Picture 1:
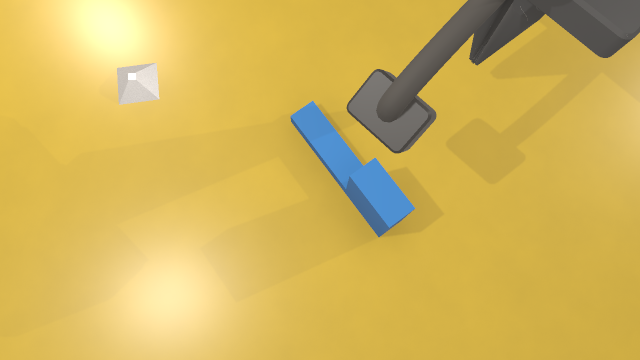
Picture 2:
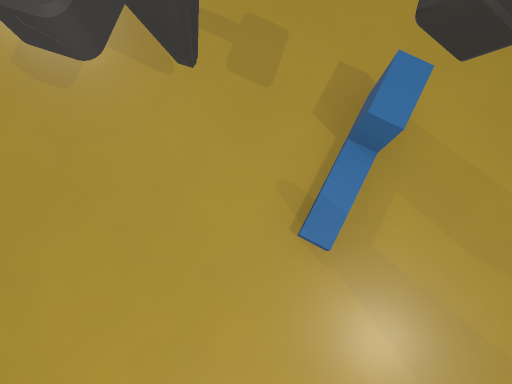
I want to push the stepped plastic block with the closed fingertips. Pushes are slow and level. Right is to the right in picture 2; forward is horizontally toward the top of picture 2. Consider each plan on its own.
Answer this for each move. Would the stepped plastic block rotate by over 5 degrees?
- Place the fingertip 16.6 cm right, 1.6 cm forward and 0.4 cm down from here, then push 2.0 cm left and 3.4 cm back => No
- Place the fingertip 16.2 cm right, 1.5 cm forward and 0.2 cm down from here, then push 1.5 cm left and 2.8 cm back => No
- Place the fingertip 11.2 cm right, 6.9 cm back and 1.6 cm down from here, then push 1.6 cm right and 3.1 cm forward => No
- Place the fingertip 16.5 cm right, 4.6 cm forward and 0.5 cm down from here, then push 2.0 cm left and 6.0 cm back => No
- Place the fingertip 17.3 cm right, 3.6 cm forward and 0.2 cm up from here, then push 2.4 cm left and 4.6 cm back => No
